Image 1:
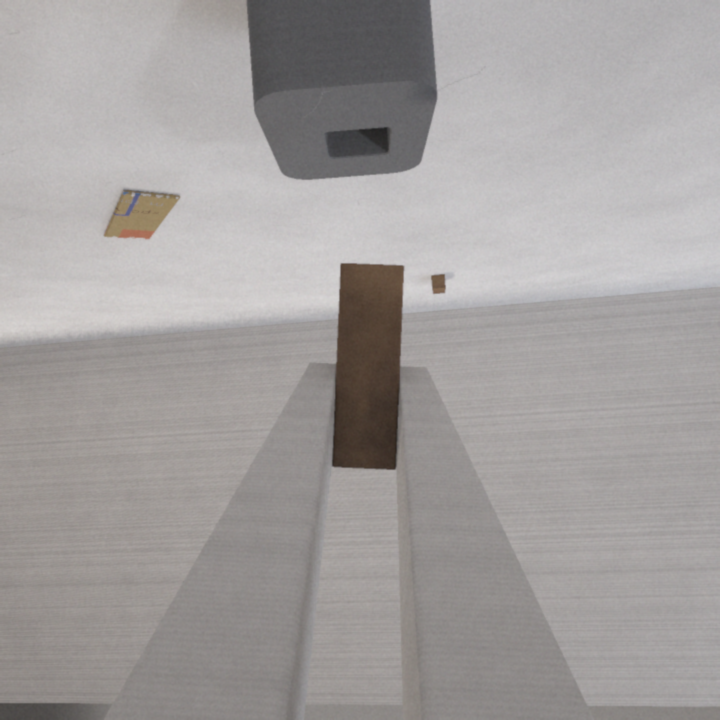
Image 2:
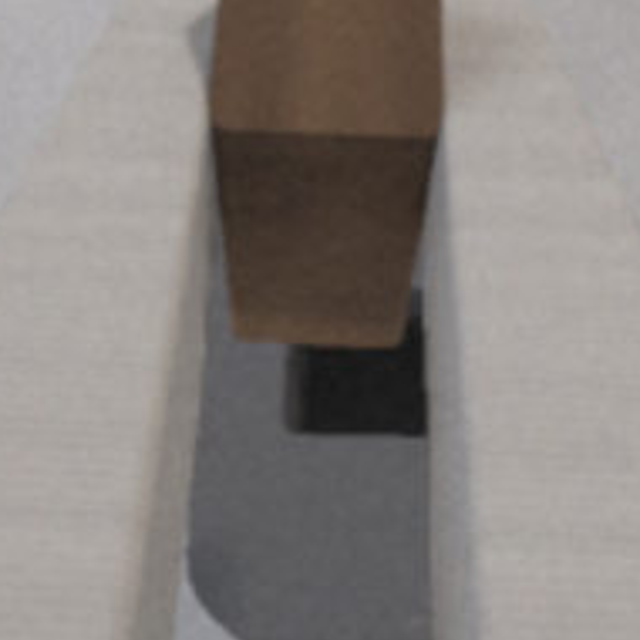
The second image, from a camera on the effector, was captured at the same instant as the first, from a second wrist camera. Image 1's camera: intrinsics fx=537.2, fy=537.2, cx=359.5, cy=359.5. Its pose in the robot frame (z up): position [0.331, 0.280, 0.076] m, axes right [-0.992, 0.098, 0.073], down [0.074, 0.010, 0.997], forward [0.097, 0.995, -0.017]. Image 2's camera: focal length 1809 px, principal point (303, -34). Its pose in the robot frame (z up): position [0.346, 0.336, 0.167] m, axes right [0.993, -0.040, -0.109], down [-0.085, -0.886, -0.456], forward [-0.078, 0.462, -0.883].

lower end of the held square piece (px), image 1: (372, 269)
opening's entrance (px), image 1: (358, 143)
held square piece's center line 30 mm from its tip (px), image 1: (364, 444)
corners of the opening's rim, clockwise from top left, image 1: (324, 132), (391, 127), (388, 154), (329, 158)
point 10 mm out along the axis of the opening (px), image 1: (362, 201)
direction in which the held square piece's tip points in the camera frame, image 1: [0.04, -1.00, 0.00]
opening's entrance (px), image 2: (360, 360)
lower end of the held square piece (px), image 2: (319, 261)
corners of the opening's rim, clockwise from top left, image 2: (289, 287), (435, 288), (434, 436), (282, 434)
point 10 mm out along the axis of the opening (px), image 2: (348, 321)
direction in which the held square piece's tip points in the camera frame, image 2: [-0.01, 0.47, 0.88]
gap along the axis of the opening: 21.5 mm
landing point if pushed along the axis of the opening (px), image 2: (349, 354)
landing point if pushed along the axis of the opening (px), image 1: (363, 144)
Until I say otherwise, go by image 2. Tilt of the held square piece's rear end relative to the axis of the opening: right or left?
right
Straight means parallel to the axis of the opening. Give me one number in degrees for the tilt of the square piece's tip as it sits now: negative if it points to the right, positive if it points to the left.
+6°
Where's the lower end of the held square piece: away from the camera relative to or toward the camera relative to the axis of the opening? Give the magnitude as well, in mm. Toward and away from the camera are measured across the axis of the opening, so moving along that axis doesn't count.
away, 0.7 mm
